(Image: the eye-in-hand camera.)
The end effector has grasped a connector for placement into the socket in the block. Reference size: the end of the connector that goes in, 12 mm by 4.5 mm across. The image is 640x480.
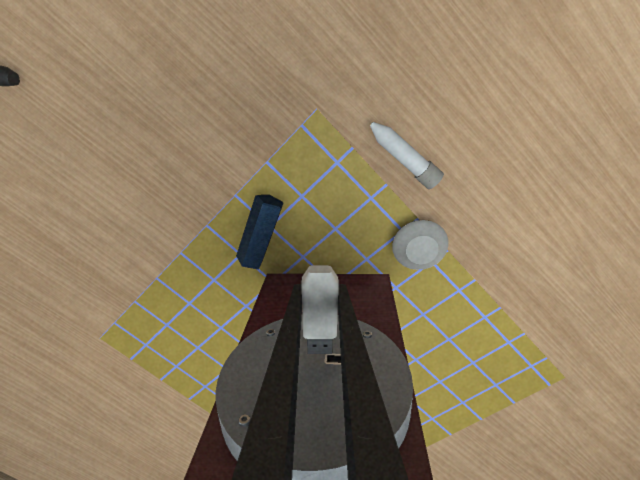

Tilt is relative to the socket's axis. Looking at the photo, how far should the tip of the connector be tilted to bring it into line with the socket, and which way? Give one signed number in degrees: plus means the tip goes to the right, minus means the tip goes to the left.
2°
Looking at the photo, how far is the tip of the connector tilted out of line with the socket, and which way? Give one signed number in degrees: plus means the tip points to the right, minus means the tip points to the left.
-2°
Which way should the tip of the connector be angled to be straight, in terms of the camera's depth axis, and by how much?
Toward the camera, 4°
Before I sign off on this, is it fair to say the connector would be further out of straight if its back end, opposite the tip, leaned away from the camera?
No
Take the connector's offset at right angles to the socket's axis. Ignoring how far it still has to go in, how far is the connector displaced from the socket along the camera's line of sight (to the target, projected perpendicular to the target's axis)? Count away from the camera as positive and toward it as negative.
-1 mm
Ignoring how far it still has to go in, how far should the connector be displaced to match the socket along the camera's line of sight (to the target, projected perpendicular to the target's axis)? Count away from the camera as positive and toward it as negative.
+1 mm
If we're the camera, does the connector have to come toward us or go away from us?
away from us
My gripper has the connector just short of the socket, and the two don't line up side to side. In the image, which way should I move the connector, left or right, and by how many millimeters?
Right, 10 mm
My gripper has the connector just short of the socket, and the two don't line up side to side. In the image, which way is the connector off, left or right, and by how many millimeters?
Left, 10 mm
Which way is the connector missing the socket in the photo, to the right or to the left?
It's missing it to the left.
